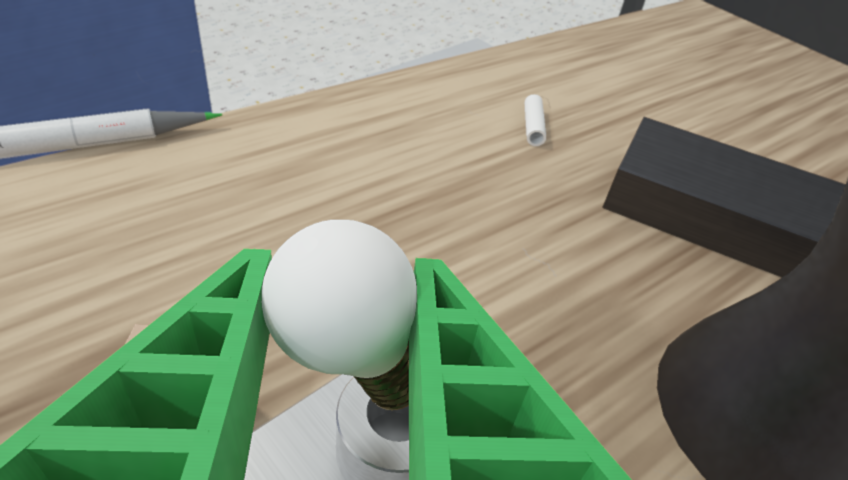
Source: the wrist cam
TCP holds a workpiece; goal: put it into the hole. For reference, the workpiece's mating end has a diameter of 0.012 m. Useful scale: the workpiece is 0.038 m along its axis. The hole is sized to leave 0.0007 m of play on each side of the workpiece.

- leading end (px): [398, 382]
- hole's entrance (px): [398, 411]
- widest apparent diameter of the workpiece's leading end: 63 px
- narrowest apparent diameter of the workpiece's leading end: 50 px
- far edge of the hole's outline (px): [402, 384]
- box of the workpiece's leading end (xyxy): [369, 355, 428, 411]
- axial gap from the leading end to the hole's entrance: 17 mm
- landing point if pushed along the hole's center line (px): [392, 428]
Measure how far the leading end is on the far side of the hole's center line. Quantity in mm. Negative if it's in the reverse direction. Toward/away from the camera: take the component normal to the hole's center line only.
-4
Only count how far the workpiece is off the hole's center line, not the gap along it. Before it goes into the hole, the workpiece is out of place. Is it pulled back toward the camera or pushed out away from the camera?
Pulled back
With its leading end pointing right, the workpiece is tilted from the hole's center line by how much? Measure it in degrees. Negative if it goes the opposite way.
24.1
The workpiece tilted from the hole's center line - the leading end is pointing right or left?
right
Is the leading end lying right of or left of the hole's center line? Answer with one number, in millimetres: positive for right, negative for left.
-1
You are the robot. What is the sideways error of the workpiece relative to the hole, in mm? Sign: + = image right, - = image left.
-1 mm
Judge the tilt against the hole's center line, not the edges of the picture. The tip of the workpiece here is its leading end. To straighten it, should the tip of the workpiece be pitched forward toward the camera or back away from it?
The tip should be pitched forward toward the camera.
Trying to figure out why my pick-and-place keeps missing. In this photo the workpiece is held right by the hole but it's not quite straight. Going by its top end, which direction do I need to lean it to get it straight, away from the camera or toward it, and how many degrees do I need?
Away from the camera, 4.2°
